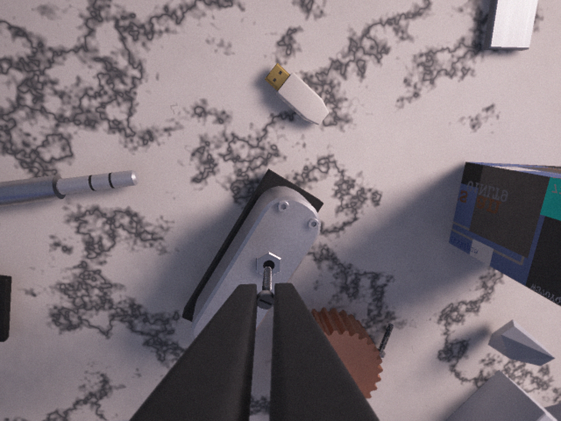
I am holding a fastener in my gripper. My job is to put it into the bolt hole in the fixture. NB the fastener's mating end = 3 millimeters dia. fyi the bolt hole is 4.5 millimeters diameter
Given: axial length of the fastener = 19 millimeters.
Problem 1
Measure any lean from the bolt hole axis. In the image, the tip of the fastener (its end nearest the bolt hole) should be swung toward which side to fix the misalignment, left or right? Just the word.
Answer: left
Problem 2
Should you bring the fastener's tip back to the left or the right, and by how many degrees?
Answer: The left, 9°
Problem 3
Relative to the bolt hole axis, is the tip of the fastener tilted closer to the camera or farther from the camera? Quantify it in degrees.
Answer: 2° closer
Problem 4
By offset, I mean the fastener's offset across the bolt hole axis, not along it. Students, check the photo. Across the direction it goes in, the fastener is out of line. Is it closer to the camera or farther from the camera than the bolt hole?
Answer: Closer
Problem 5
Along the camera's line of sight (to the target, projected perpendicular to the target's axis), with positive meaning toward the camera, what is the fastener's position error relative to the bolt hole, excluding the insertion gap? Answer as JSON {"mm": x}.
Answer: {"mm": 3.1}
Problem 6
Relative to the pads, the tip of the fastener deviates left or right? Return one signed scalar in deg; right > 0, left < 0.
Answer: 0
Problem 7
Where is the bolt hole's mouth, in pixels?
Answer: (268, 265)
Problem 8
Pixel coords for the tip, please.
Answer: (268, 270)
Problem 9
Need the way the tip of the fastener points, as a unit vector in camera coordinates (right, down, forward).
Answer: [0.00, -0.33, 0.95]
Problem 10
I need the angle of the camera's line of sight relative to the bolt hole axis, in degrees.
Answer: 26
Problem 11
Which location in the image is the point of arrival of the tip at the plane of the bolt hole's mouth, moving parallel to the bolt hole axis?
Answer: (265, 259)
